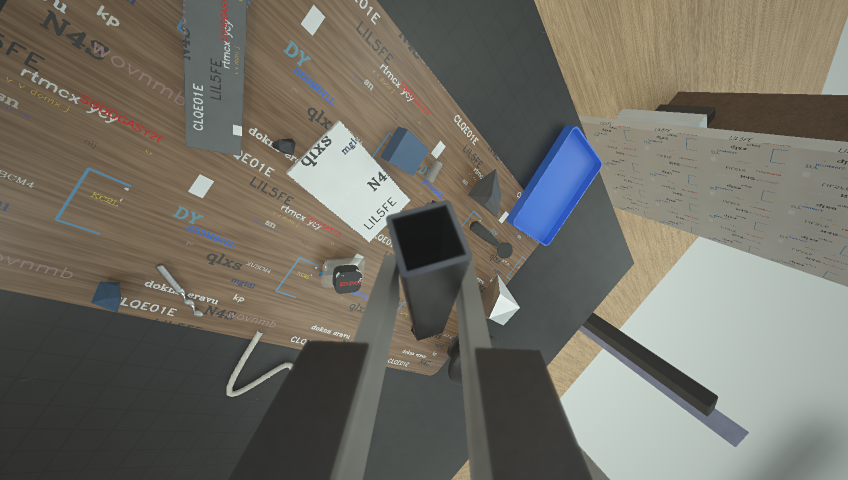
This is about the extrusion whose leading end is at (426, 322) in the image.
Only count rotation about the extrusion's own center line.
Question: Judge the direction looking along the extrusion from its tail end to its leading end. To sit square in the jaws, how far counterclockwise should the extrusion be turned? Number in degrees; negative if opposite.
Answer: -19
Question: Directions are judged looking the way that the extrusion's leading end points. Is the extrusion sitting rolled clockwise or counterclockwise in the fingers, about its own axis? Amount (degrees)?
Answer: counterclockwise, 19°
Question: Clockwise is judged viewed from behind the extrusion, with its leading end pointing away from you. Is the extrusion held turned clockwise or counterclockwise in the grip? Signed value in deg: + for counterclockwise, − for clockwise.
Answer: +19
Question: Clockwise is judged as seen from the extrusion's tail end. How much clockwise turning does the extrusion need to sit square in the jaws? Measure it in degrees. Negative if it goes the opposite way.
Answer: +19
